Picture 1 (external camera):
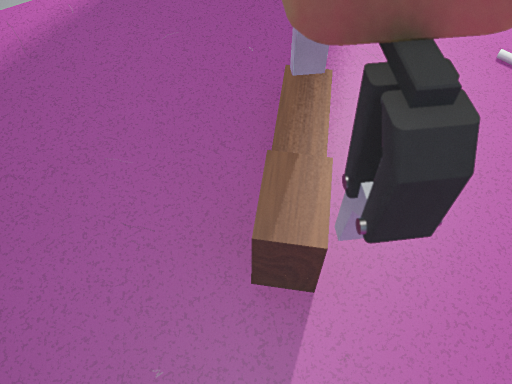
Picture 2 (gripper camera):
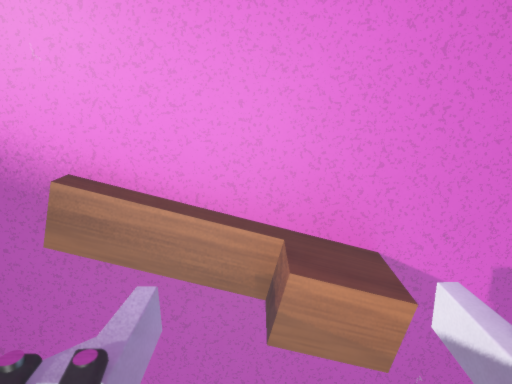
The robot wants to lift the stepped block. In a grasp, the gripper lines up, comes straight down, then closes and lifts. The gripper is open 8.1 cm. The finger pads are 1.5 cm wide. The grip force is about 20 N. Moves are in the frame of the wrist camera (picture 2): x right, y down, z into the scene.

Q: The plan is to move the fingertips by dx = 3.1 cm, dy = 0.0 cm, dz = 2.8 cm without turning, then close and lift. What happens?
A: It's held firmly, and lifts cleanly.

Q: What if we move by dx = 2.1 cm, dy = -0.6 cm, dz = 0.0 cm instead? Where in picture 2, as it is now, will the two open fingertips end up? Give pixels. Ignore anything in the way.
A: (229, 289) and (503, 285)

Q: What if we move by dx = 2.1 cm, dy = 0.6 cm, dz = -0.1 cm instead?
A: (230, 329) and (506, 326)

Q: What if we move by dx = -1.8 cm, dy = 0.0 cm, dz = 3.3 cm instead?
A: (137, 280) and (344, 277)

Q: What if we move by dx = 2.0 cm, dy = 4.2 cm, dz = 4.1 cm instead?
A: (234, 378) and (431, 376)
